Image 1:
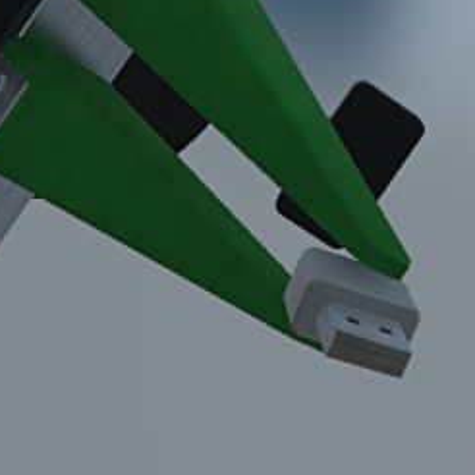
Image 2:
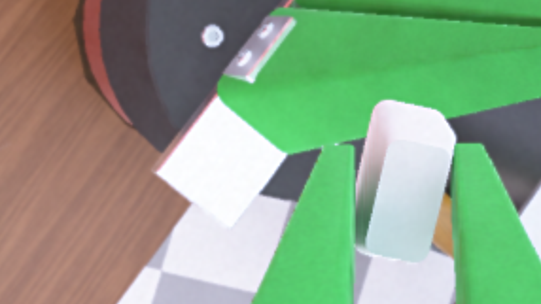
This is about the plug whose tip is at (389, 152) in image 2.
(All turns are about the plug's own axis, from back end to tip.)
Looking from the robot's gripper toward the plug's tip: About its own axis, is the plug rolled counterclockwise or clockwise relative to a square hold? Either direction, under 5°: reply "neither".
clockwise
